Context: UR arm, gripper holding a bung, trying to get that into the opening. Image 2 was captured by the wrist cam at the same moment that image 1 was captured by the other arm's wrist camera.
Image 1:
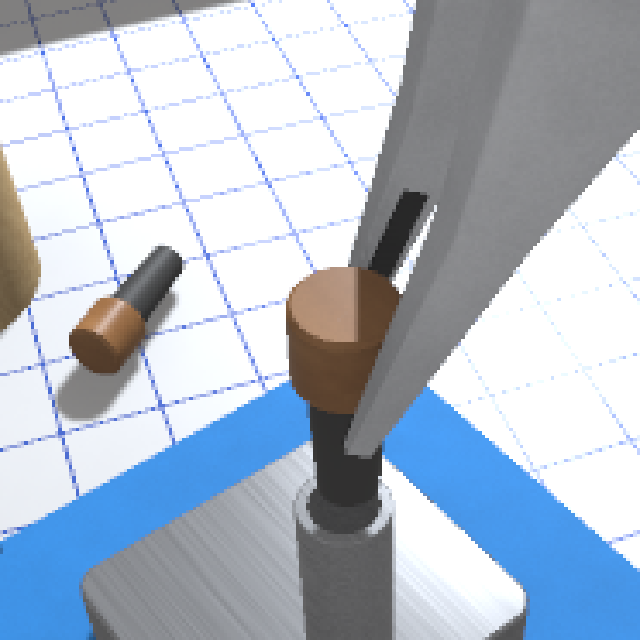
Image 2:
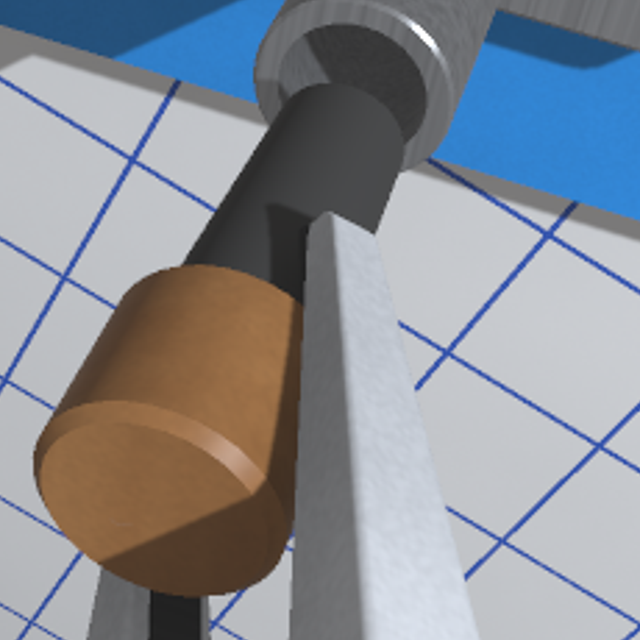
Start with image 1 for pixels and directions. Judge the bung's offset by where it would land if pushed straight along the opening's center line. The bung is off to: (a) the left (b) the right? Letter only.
b
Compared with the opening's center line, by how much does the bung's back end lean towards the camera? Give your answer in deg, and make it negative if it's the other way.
3
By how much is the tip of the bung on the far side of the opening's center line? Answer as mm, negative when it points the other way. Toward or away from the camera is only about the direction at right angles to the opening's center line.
0
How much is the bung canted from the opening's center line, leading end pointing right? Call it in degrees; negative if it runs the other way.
-1
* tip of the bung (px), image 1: (348, 480)
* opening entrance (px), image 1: (344, 504)
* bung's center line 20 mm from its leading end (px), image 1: (346, 410)
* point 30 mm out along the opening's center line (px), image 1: (339, 395)
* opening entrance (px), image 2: (351, 93)
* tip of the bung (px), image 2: (339, 140)
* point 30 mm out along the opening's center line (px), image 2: (256, 287)
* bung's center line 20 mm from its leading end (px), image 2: (269, 279)
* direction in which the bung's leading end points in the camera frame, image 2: [0.31, -0.64, 0.70]
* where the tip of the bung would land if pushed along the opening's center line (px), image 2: (359, 100)
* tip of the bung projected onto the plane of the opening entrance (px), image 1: (349, 504)
